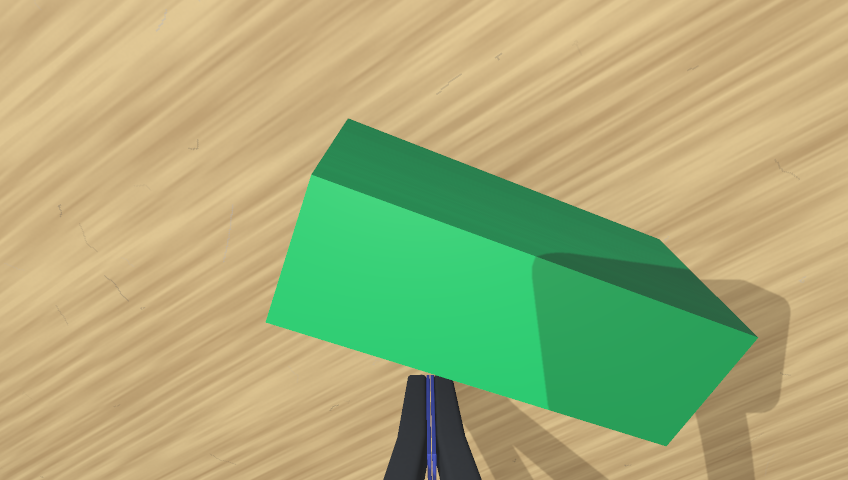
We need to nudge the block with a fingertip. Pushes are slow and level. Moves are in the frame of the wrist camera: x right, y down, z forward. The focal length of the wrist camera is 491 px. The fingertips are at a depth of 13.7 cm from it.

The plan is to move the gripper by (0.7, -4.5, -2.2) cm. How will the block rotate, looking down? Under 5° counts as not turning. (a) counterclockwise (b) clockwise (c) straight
b
